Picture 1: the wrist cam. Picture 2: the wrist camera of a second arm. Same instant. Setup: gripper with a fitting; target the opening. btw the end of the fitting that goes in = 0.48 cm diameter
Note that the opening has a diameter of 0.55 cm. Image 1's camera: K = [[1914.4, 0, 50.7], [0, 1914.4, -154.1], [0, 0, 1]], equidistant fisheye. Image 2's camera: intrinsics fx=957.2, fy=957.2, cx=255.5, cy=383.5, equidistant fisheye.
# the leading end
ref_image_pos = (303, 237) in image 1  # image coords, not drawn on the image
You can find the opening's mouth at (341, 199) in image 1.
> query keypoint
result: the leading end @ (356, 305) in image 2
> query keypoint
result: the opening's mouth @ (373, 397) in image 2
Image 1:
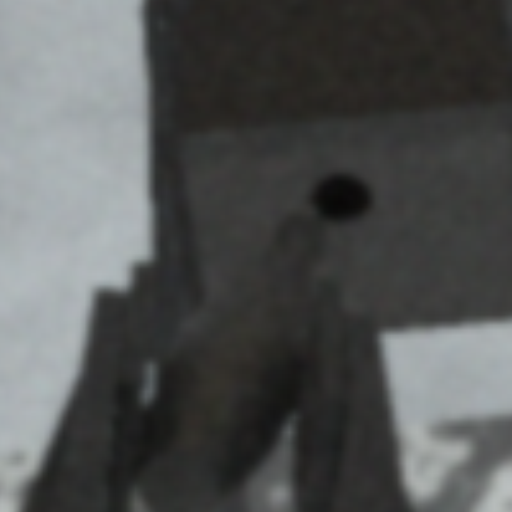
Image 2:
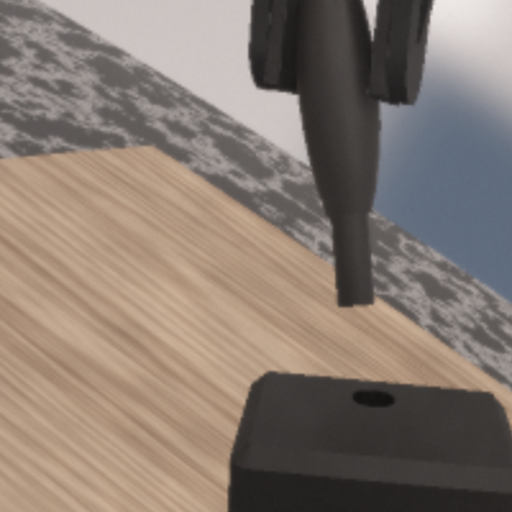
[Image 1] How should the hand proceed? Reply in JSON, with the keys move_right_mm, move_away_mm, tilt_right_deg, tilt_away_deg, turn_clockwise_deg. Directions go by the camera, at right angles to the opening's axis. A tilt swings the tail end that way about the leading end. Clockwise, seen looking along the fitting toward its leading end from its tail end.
{"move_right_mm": 3.5, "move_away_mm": 3.8, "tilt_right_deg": 11, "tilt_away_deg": 15, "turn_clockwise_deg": 0}
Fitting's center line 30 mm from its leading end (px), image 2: (336, 71)
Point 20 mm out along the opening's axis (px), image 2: (389, 244)
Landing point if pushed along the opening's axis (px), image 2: (348, 383)
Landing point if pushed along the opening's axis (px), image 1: (302, 167)
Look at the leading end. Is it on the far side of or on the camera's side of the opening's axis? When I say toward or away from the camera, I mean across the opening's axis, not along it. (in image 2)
Far side
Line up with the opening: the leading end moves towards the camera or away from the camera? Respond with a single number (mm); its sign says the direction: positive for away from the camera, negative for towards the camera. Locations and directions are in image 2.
-3.9
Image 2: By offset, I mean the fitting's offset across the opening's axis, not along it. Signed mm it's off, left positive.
3.4 mm
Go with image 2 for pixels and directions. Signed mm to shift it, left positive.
-3.4 mm
